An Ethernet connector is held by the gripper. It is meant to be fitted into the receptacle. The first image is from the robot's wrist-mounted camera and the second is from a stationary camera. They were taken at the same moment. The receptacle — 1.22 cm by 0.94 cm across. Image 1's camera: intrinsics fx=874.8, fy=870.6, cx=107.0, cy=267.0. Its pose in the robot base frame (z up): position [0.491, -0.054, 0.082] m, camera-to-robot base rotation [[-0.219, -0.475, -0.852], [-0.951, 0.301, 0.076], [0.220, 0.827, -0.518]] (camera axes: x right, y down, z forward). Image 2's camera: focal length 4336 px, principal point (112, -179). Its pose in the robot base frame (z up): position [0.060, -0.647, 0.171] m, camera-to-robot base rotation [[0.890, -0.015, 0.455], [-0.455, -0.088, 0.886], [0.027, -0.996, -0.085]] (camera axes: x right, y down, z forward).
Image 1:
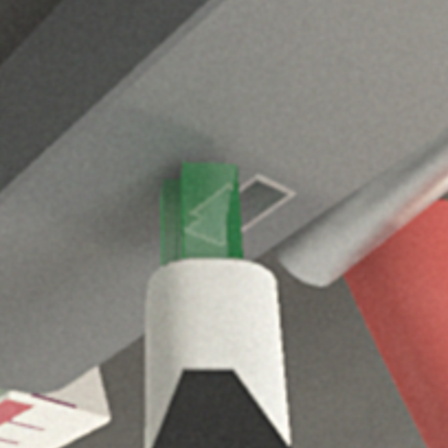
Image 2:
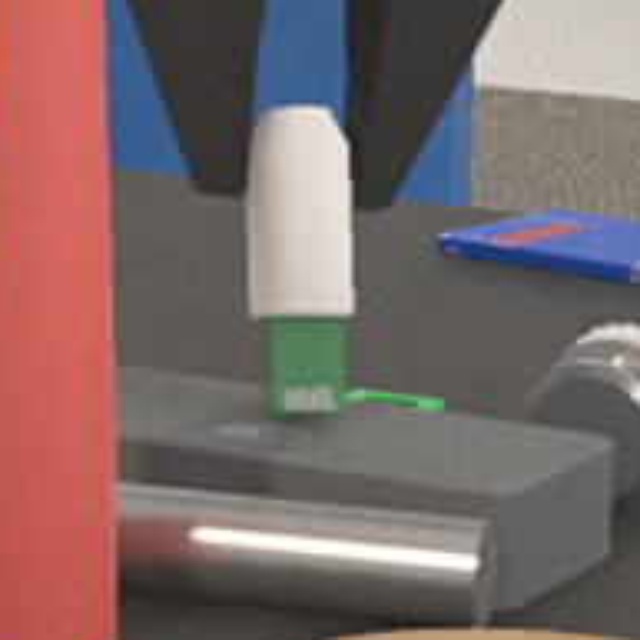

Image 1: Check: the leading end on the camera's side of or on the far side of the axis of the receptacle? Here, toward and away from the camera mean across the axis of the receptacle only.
camera's side
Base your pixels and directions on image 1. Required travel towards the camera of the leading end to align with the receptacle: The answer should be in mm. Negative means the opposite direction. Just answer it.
-9.8
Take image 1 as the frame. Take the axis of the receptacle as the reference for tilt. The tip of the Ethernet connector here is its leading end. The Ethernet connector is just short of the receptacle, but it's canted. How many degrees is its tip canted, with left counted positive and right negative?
-13°
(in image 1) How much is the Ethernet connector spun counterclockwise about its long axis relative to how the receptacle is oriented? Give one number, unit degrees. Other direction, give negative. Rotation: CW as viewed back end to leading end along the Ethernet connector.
43
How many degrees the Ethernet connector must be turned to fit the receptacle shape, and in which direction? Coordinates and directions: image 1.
43° clockwise
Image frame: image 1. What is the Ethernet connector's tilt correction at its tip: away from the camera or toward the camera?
The tip needs 5° toward the camera.
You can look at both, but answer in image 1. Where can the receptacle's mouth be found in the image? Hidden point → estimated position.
(238, 211)
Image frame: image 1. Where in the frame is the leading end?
(205, 190)
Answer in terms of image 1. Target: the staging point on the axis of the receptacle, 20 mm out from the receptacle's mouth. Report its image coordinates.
(286, 338)
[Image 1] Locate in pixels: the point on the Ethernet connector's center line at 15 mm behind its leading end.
(209, 292)
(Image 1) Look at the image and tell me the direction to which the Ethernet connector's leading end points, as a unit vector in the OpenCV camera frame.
[0.03, -0.84, 0.54]
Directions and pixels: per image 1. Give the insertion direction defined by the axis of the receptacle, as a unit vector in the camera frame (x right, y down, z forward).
[-0.22, -0.83, 0.52]
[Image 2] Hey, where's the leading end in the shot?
(304, 413)
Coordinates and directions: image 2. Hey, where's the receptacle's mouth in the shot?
(263, 433)
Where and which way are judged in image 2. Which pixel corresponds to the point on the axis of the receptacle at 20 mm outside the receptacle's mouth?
(267, 306)
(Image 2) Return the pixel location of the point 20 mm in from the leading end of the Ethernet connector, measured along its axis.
(300, 286)
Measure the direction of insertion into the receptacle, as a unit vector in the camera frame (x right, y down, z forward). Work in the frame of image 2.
[-0.03, 1.00, 0.09]
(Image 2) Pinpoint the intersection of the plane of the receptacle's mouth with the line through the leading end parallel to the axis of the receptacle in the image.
(304, 423)
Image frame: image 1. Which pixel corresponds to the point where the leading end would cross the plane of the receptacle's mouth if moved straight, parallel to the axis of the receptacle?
(201, 181)
